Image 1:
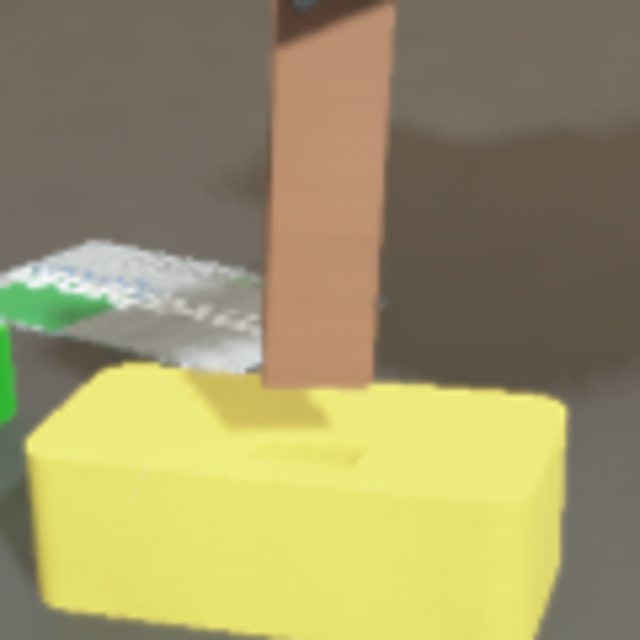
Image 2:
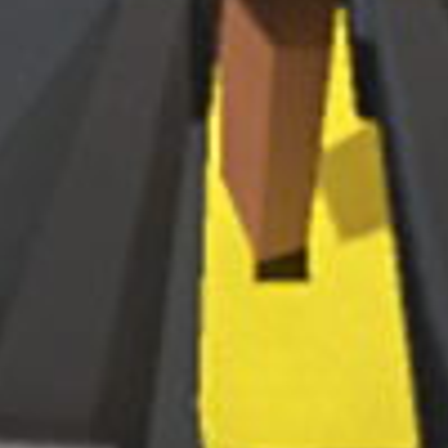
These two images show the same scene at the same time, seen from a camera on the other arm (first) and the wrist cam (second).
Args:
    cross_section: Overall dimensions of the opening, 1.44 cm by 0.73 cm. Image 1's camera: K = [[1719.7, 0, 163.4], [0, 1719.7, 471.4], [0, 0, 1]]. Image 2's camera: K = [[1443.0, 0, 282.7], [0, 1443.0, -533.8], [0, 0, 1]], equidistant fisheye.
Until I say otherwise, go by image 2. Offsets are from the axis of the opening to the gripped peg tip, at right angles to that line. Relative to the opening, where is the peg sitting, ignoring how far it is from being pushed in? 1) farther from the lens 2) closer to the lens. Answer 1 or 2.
2
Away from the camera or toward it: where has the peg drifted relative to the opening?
Toward it
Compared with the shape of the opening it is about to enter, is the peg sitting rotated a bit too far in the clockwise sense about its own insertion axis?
No
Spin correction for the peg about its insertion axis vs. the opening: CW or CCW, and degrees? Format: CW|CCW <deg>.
CW 21
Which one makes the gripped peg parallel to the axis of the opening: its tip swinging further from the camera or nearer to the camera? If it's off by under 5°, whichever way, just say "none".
none
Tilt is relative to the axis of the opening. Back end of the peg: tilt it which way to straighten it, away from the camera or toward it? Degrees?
Away from the camera, 3°
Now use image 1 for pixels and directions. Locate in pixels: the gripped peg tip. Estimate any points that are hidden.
(314, 381)
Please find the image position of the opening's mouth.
(306, 450)
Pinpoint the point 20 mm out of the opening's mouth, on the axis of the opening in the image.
(302, 310)
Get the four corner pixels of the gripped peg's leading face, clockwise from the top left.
(259, 372), (365, 373), (371, 390), (263, 390)
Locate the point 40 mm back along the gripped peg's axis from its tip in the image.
(329, 74)
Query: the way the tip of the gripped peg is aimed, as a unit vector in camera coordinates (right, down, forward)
[-0.01, 0.92, 0.38]
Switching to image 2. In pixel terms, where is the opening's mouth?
(283, 234)
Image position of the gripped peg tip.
(263, 207)
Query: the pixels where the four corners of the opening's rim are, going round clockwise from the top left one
(255, 189), (310, 189), (311, 281), (254, 281)
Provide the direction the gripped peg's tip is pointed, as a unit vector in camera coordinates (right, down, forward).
[-0.04, 0.84, 0.55]
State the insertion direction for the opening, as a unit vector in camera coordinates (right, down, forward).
[0.00, 0.86, 0.50]
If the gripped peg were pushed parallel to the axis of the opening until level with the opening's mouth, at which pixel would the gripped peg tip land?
(263, 248)
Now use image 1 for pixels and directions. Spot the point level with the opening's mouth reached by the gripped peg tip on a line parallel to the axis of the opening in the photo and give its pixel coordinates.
(316, 458)
